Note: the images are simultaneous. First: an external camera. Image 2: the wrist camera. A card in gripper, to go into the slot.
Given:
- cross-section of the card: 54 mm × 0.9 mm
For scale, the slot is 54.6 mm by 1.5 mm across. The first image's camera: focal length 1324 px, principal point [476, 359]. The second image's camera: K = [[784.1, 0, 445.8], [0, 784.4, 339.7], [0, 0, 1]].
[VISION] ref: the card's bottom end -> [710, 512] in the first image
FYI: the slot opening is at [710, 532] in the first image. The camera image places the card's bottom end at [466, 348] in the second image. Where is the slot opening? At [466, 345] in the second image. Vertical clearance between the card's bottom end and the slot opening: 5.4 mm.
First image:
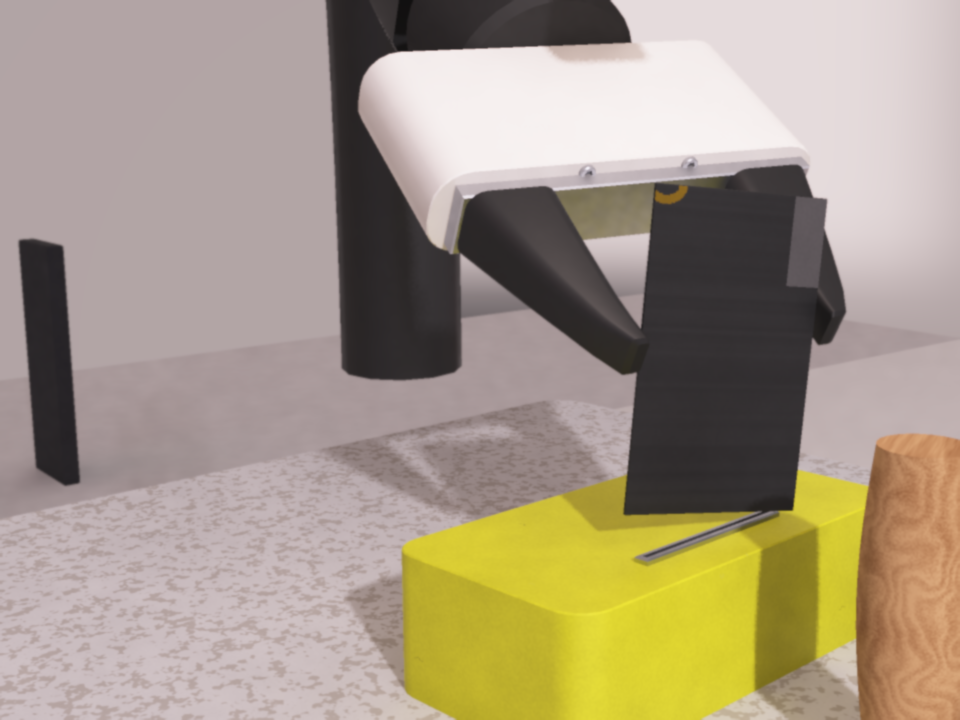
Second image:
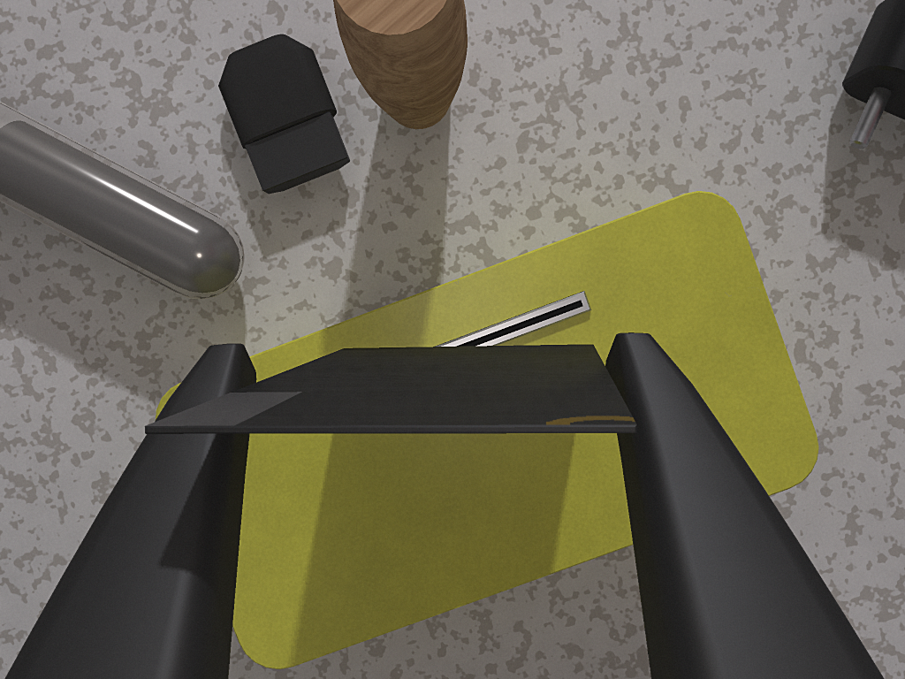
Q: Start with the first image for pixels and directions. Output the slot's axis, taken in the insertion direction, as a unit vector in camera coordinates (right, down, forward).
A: [0.01, 0.98, 0.20]
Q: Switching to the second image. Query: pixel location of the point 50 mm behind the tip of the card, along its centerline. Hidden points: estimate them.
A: [430, 381]
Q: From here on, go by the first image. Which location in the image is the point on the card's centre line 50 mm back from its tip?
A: [729, 327]
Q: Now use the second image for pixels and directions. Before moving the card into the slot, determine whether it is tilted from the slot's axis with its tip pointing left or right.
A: Right
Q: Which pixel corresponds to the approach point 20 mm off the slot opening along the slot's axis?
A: [467, 351]
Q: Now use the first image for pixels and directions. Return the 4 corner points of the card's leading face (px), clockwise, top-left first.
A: [627, 514], [787, 510], [789, 511], [629, 515]
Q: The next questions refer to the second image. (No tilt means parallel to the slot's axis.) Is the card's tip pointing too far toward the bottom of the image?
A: No
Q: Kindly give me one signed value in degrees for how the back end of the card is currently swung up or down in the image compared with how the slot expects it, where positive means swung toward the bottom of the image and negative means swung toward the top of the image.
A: +2.4°
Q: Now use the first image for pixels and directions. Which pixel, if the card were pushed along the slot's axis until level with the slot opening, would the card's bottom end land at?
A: [710, 532]
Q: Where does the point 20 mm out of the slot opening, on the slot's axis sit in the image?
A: [712, 460]
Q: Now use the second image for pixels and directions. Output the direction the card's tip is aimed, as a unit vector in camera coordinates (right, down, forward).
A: [0.13, -0.09, 0.99]
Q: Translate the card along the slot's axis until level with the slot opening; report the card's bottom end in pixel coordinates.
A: [465, 346]
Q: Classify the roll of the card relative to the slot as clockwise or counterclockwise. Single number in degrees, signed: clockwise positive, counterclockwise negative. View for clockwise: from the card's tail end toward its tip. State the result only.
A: 18.9
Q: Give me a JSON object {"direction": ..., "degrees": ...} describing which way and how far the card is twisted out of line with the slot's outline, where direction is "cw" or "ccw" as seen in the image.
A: {"direction": "cw", "degrees": 18.9}
